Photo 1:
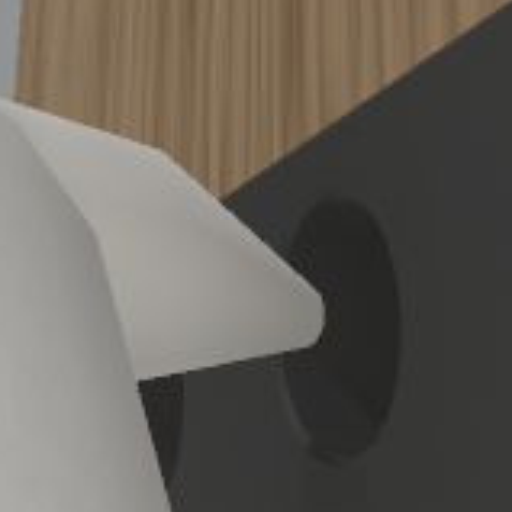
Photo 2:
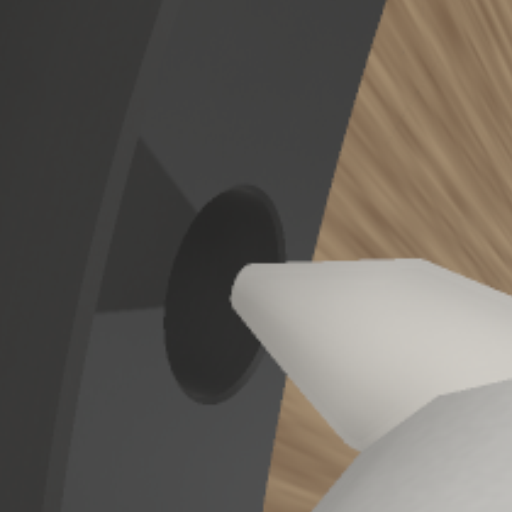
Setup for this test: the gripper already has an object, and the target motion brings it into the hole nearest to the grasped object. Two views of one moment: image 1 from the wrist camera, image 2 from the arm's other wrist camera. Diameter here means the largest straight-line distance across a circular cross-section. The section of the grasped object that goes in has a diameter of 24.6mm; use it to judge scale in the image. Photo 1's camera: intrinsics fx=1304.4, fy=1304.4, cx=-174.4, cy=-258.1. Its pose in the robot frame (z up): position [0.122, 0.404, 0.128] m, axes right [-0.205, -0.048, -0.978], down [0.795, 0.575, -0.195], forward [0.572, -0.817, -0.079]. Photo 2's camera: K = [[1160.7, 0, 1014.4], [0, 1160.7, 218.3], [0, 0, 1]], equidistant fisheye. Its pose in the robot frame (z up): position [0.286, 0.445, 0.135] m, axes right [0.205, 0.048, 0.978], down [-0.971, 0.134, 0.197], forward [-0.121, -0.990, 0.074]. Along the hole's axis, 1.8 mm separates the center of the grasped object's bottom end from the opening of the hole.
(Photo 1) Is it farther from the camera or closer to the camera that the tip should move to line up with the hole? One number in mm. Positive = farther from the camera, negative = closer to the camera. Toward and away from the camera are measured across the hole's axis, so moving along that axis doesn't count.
-1.6
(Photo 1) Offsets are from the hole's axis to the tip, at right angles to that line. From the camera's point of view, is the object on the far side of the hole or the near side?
The far side
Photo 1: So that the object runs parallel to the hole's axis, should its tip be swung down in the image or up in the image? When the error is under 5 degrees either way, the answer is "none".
Up
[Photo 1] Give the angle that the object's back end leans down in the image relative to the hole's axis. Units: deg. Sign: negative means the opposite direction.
-6.5
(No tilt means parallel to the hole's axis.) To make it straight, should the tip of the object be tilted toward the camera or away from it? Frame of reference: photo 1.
The tip should be tilted 7.0° toward the camera.
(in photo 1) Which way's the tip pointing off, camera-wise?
Away from the camera.
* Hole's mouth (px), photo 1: (329, 320)
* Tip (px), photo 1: (307, 317)
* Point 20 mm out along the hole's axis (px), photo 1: (154, 291)
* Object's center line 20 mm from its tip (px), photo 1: (145, 267)
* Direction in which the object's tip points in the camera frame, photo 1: [0.93, 0.34, 0.15]
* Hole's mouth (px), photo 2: (228, 295)
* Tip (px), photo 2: (244, 286)
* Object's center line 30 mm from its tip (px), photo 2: (443, 378)
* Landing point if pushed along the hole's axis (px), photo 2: (233, 283)
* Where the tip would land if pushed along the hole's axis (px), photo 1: (322, 319)
